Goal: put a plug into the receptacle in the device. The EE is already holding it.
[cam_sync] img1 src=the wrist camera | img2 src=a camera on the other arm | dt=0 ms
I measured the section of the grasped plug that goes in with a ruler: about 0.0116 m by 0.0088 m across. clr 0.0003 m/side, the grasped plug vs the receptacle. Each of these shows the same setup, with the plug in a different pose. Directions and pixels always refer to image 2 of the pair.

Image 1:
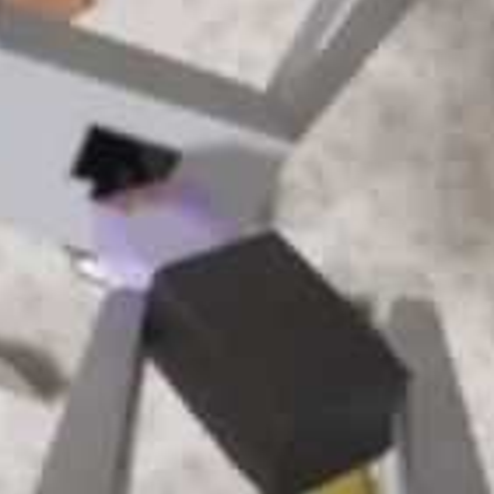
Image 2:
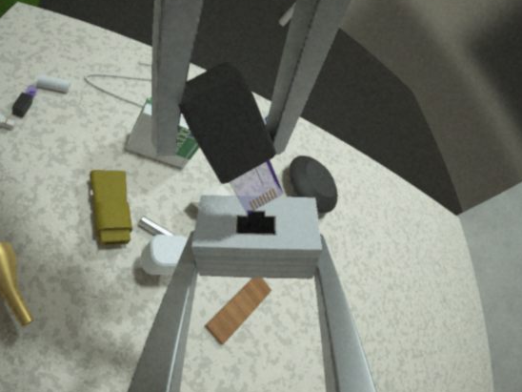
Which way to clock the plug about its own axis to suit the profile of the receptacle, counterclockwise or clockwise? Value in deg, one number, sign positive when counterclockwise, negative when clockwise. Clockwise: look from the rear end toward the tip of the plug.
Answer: -24
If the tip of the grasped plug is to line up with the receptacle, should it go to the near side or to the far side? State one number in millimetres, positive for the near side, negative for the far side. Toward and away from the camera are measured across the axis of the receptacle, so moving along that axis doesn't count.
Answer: -1
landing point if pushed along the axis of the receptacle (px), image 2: (260, 227)
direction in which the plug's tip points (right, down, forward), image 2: [0.32, 0.62, 0.71]

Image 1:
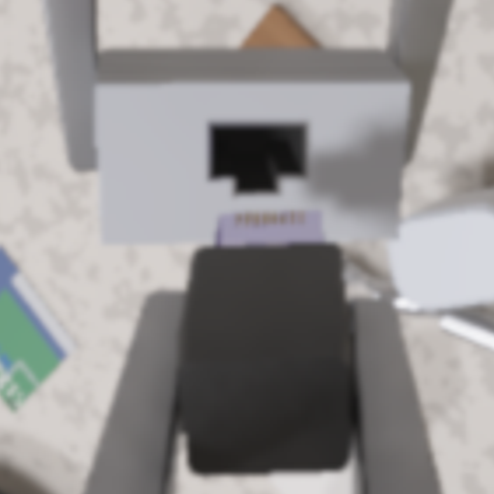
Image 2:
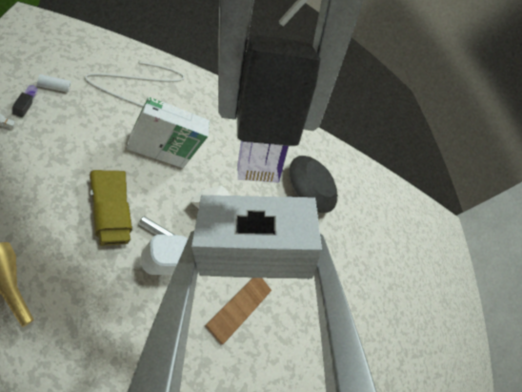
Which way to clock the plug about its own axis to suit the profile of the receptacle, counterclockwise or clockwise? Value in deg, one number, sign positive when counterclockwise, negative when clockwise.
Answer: -5
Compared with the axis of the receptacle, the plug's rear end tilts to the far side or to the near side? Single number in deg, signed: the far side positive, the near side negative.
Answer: +1
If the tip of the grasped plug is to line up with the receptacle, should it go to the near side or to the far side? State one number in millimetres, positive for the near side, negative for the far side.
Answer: +4
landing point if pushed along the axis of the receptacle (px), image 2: (256, 214)
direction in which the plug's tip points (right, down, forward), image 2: [-0.15, 0.65, 0.74]

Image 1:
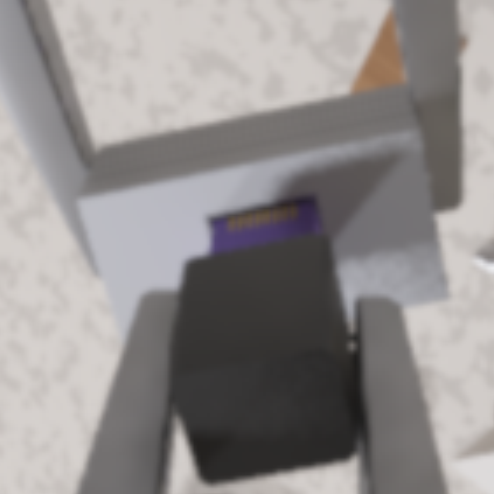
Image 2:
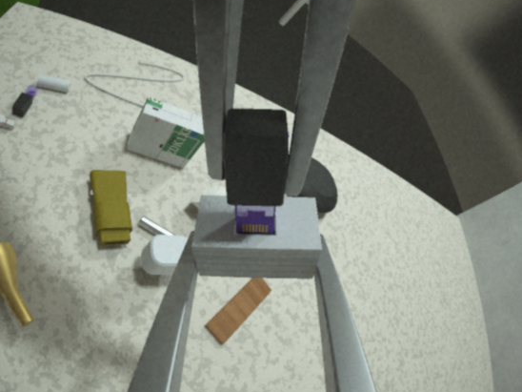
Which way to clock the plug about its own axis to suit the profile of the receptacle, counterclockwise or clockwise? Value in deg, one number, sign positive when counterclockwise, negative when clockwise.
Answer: 0
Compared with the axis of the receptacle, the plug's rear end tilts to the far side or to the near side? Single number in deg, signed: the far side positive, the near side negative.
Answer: 0
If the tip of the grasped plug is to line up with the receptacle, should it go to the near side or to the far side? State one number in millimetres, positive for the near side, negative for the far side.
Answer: 0
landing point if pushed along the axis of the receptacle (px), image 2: (255, 224)
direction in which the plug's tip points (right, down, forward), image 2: [-0.02, 0.65, 0.76]

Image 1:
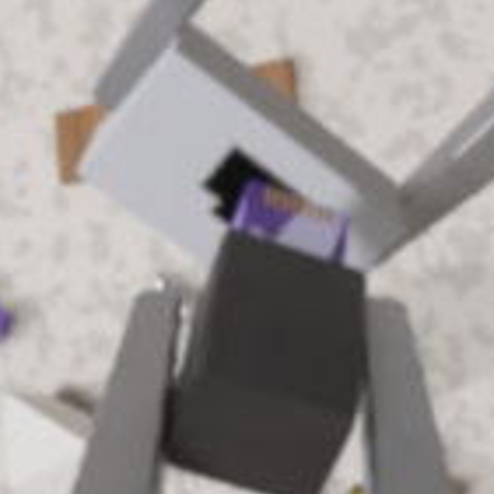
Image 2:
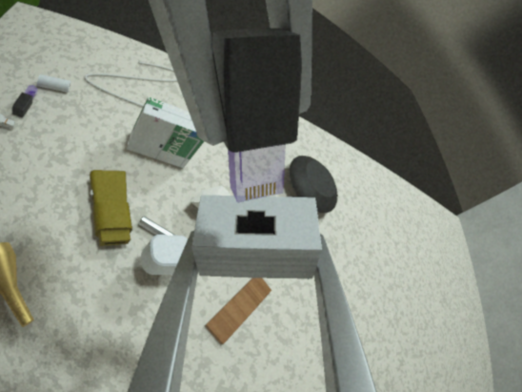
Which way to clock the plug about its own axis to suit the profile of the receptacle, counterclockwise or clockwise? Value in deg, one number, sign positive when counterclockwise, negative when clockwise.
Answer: -20
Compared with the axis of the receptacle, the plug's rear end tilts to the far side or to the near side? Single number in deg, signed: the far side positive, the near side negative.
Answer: +9
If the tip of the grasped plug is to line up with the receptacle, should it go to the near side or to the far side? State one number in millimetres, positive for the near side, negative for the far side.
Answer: -7
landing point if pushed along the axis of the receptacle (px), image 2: (255, 244)
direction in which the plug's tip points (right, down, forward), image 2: [0.00, 0.76, 0.65]

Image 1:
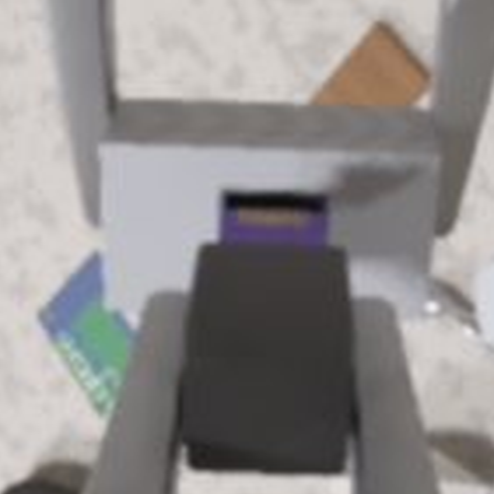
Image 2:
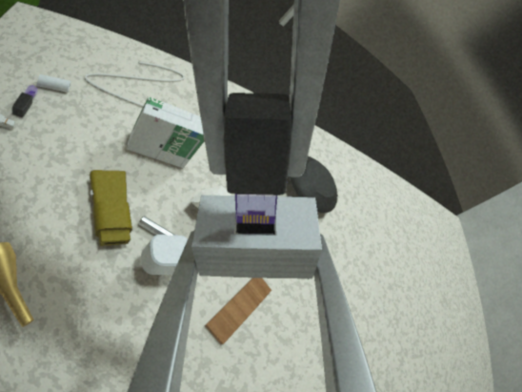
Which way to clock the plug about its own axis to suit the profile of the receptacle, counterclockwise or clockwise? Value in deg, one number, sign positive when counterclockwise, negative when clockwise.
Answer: 0
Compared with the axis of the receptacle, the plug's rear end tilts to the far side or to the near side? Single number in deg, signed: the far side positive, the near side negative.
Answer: 0
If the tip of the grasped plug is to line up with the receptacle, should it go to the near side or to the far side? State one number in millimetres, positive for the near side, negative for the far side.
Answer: 0
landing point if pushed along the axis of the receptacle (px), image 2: (255, 224)
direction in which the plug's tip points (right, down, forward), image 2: [-0.02, 0.65, 0.76]
